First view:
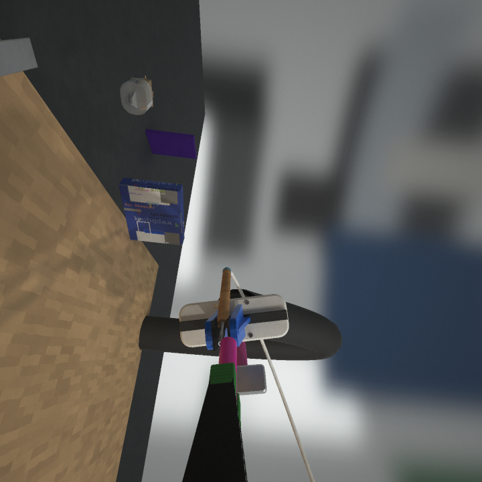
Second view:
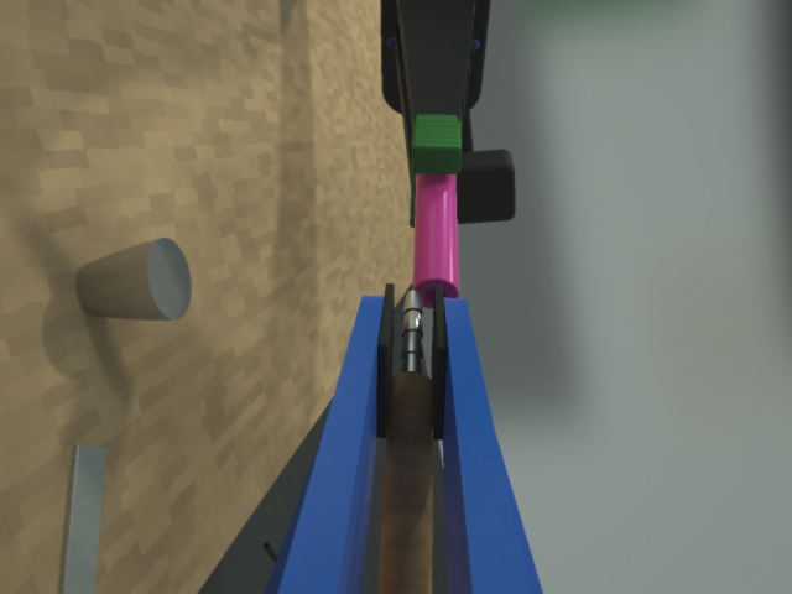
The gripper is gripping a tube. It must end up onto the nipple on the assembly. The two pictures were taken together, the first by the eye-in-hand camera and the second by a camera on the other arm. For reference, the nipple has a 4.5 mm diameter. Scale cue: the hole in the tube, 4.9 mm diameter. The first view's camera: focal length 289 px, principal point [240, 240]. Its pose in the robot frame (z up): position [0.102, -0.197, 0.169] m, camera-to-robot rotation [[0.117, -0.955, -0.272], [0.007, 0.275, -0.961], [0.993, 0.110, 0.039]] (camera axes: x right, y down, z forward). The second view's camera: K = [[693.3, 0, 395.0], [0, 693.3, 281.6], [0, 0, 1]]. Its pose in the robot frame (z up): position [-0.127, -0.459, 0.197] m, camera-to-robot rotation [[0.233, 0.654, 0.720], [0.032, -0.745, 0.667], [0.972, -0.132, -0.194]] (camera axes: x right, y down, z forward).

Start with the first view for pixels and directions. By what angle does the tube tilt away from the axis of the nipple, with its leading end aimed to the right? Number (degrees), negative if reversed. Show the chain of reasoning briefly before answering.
Leading end at [228, 343]
10 mm back along its center line: [228, 353]
If it were straight, that would be at [228, 353]
The difference has a component of 0.0 px to the left
At about 1.65 px/mm, that's 0.0 / 1.65 = 0.0 mm
Its back end leans asin(0.0 / 10) = 0° that way
Answer: 0
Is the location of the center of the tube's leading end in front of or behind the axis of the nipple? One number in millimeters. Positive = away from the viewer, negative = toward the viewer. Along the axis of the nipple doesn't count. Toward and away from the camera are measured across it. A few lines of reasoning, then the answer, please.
Leading end at [228, 343], nipple at [221, 343]
Gap along the axis ≈ 0.2 mm
Pushed straight on, it lands at [228, 343]
Its miss has a component of 0.9 px toward the viewer
Scale that way ≈ 1.35 px/mm
Offset = 0.9 / 1.35 = 0.7 mm
Answer: -0.7
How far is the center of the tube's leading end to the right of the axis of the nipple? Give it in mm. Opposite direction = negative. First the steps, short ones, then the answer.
Leading end at [228, 343], nipple at [221, 343]
Gap along the axis ≈ 0.2 mm
Pushed straight on, it lands at [228, 343]
Its miss has a component of 7.4 px to the right
Scale that way ≈ 1.56 px/mm
Offset = 7.4 / 1.56 = 4.7 mm
Answer: +4.7
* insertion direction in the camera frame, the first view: [-0.02, -0.27, 0.96]
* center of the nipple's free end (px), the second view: [414, 295]
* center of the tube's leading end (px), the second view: [435, 295]
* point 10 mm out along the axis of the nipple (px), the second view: [415, 263]
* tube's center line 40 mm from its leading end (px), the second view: [435, 179]
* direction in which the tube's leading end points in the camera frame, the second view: [-0.04, 0.74, -0.67]
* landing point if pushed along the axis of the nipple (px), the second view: [435, 295]
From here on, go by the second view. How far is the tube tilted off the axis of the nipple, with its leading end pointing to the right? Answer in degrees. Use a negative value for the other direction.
0
